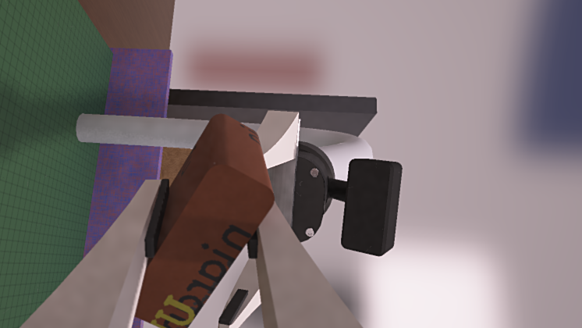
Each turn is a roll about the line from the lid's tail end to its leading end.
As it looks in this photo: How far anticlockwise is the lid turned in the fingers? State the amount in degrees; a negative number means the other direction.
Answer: -29

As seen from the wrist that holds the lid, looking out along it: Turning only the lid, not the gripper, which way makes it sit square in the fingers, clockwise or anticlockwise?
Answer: Anticlockwise

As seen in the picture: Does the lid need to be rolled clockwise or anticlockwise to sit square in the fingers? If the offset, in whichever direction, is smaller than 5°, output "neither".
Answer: Anticlockwise
